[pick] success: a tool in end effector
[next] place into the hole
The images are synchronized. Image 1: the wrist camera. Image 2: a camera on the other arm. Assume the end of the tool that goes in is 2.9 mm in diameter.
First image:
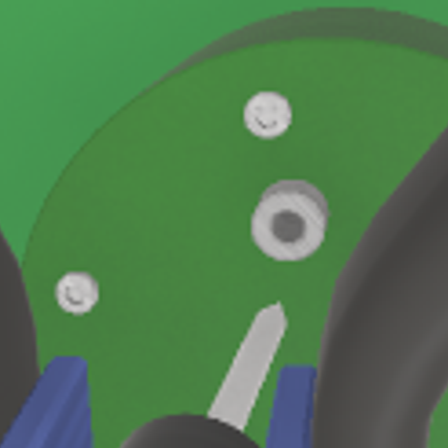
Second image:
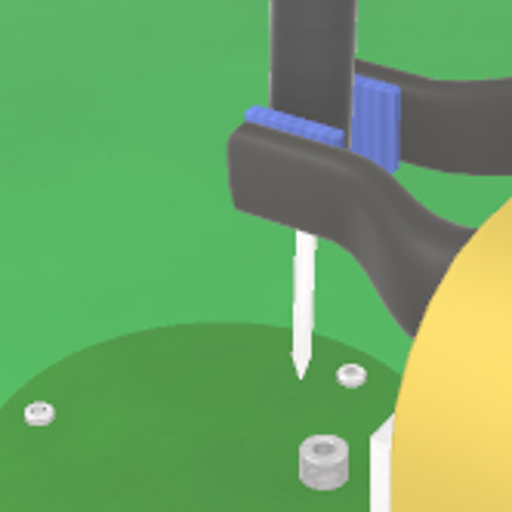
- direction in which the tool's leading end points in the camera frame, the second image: [-0.01, 0.84, 0.54]
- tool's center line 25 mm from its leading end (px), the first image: (222, 428)
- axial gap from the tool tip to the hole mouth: 12.0 mm
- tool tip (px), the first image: (278, 305)
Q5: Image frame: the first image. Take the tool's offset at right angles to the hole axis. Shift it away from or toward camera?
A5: Toward
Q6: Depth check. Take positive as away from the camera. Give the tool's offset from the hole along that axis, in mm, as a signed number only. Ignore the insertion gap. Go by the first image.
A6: +3.6
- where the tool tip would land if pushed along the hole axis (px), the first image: (291, 263)
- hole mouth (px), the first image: (287, 228)
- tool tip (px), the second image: (300, 379)
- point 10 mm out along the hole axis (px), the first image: (276, 259)
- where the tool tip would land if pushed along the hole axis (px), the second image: (301, 441)
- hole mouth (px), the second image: (324, 447)
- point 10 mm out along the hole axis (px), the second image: (324, 395)
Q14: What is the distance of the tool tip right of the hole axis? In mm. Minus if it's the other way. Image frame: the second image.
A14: -3.6
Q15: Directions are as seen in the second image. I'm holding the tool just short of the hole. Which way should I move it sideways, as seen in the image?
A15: Right.
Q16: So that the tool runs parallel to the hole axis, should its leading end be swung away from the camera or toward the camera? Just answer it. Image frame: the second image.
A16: away
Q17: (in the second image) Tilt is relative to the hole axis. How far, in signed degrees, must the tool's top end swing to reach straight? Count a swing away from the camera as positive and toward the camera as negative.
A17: -3°
